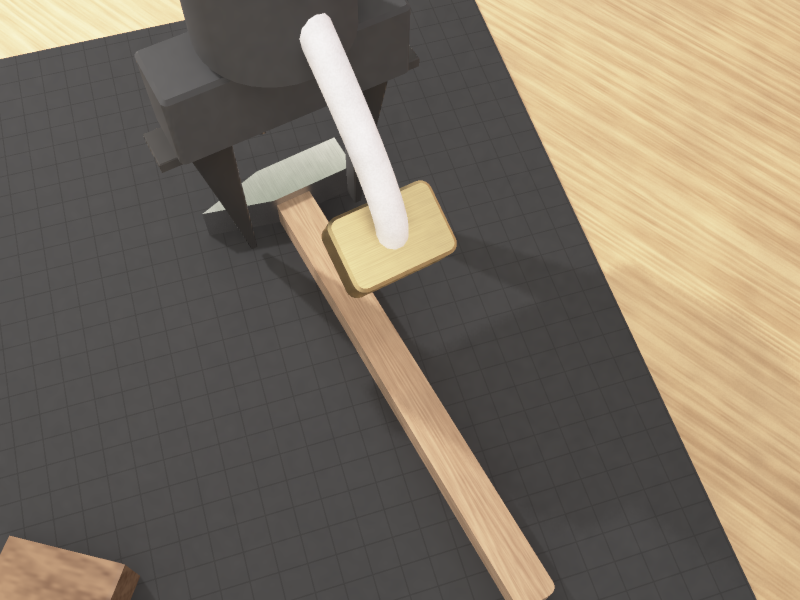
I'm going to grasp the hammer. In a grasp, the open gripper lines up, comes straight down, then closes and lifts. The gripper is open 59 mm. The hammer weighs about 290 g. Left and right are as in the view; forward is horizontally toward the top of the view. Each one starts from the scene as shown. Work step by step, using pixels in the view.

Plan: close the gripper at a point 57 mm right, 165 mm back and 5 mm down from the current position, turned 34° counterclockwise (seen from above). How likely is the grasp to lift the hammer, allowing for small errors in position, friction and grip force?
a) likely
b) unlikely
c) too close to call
Open fingertips: [378, 582] and [435, 469]
Their height above the table: 5 mm
Way in: a finger hits the hammer at [432, 454].
Answer: b

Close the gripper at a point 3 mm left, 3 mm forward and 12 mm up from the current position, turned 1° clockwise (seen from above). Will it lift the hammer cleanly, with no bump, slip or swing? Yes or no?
Open fingertips: [246, 224] and [346, 182]
Their height above the table: 21 mm
Way in: clear.
Between the pads: nothing. They close 2 mm to the side of it.
Answer: No

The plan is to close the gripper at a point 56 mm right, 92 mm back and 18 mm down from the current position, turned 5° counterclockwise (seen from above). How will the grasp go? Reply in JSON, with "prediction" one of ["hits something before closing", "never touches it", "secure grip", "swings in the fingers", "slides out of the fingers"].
Open fingertips: [359, 419] and [452, 359]
Their height above the table: -8 mm
Way in: a finger hits the table at [362, 420].
Answer: {"prediction": "hits something before closing"}

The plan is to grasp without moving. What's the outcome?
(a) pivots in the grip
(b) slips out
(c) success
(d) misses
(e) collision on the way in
Open fingertips: [254, 241] and [351, 197]
Their height above the table: 10 mm
Way in: clear.
The fingers overlap it by 7 mm from their tips.
Width at the pads: 19 mm
Once gripped, the pads press on it head-on.
Weight: about 290 g
Center of mass: [306, 215], 3 mm horizontally from the middle of where it's gripped
The pads can hold that.
Answer: c
